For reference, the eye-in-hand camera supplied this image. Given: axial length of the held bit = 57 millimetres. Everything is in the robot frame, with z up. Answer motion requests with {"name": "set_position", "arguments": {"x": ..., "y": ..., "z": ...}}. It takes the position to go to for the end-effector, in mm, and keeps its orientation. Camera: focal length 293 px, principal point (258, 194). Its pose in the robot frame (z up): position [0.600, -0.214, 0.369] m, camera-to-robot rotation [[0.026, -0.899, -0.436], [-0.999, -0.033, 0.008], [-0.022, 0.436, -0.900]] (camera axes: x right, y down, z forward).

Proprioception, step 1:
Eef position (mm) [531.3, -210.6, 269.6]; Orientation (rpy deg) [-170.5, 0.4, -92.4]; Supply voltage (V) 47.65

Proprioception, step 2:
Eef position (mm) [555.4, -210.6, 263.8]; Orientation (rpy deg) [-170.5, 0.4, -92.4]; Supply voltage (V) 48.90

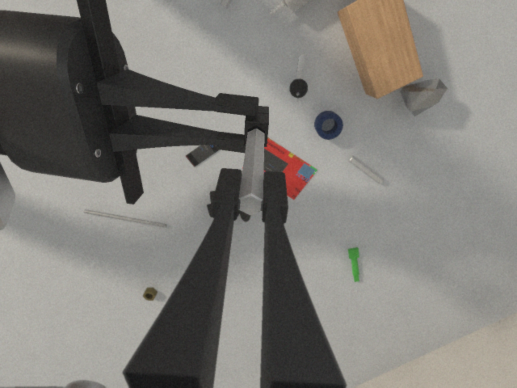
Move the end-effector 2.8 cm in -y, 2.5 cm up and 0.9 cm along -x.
{"name": "set_position", "arguments": {"x": 546.4, "y": -238.6, "z": 288.8}}
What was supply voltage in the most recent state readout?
48.90 V
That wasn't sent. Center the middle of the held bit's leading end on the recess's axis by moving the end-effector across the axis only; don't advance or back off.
{"name": "set_position", "arguments": {"x": 555.4, "y": -210.6, "z": 263.8}}
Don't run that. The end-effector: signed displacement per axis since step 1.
[24.1, 0.0, -5.8]
